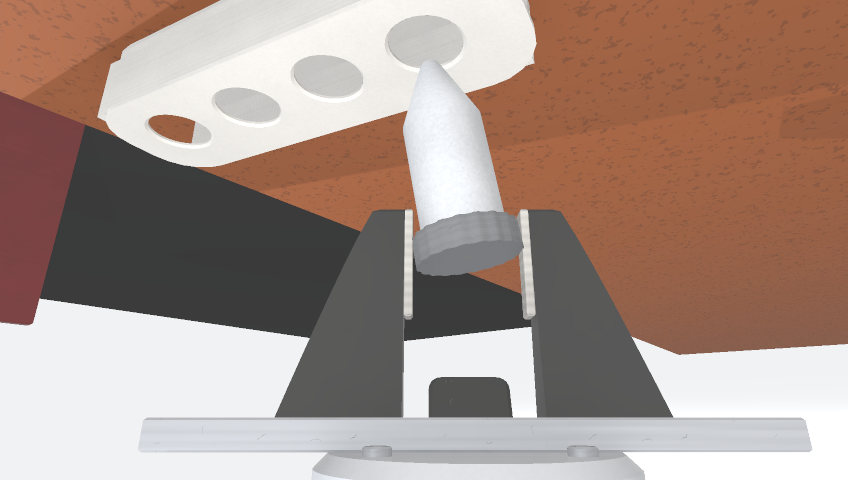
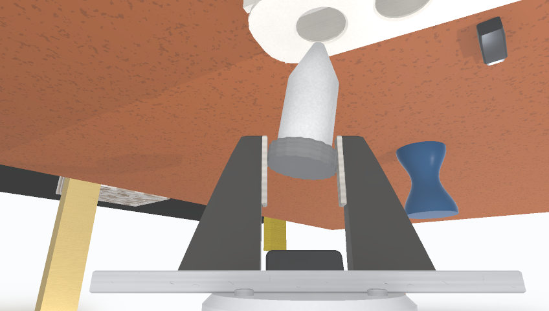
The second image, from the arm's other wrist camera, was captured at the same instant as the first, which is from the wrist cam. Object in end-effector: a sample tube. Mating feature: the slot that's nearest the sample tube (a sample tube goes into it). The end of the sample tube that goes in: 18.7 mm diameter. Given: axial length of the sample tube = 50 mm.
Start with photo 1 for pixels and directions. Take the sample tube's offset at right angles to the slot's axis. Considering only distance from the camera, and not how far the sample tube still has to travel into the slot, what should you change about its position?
Move it farther from the camera
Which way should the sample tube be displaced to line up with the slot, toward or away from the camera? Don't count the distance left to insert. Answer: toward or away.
away
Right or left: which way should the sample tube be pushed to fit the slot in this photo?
It should be pushed to the left.
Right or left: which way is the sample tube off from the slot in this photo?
It's off to the right.
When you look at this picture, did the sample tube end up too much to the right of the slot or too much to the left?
right
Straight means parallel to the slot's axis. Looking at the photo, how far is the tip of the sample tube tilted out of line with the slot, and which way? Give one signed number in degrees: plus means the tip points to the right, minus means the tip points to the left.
-10°
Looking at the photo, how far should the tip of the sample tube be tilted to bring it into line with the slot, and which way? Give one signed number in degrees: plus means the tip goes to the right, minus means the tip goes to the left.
10°
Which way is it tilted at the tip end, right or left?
left
